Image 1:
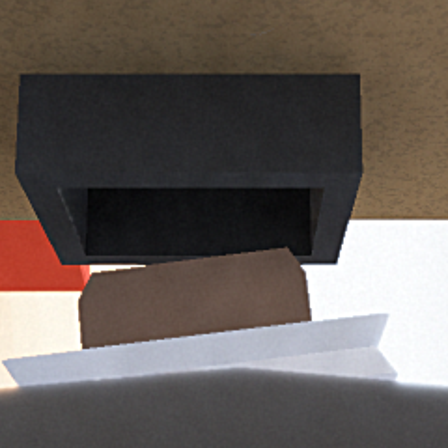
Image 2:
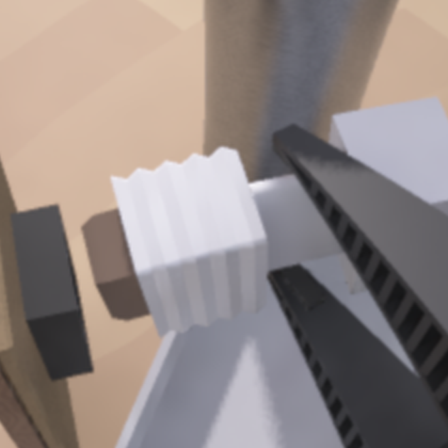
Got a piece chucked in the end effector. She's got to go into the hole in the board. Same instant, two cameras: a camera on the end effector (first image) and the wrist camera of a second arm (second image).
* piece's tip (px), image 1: (196, 279)
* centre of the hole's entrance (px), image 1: (194, 224)
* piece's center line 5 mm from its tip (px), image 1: (201, 326)
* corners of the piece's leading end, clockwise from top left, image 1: (92, 272), (287, 247), (289, 285), (116, 307)
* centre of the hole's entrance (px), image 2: (77, 291)
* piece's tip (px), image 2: (96, 274)
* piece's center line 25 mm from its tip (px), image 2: (212, 242)
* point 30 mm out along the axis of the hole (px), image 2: (218, 265)
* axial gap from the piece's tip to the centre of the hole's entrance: 5 mm
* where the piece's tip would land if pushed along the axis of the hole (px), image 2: (74, 278)
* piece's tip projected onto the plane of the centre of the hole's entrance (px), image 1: (196, 235)

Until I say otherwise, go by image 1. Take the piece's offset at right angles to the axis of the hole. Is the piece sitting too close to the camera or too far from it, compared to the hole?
Too far

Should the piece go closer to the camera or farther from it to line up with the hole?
Closer

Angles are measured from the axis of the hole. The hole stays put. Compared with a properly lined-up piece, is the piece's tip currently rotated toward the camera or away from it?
The tip is rotated 1.9° toward the camera.

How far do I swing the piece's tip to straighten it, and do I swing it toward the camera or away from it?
1.9°, away from the camera

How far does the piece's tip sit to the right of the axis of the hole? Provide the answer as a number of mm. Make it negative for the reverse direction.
0

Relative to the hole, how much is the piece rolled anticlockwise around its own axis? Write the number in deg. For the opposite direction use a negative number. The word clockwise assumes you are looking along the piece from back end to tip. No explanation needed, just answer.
3.6

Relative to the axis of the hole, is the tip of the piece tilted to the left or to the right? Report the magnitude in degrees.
6.5° left

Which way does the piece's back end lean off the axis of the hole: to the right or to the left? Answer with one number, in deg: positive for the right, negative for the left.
6.5

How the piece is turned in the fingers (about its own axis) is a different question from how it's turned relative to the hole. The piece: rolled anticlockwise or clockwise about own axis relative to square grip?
anticlockwise

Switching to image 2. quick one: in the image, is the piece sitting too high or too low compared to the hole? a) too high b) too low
a
